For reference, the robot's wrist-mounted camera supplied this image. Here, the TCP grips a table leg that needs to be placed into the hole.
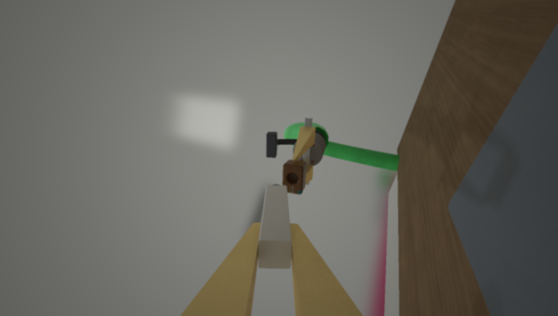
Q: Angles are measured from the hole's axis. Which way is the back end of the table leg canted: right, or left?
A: It's canted right.
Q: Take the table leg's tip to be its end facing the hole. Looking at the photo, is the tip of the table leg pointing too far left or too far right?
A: It's pointing too far left.
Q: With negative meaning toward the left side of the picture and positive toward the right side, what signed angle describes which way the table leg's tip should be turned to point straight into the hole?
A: +19°
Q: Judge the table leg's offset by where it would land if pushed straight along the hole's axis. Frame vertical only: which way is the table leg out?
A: Toward the top
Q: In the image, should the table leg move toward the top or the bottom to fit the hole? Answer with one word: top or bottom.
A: bottom
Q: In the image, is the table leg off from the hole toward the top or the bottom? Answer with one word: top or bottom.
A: top
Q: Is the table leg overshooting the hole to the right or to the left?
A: left
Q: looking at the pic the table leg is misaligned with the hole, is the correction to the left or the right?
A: to the right
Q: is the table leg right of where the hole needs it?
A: no
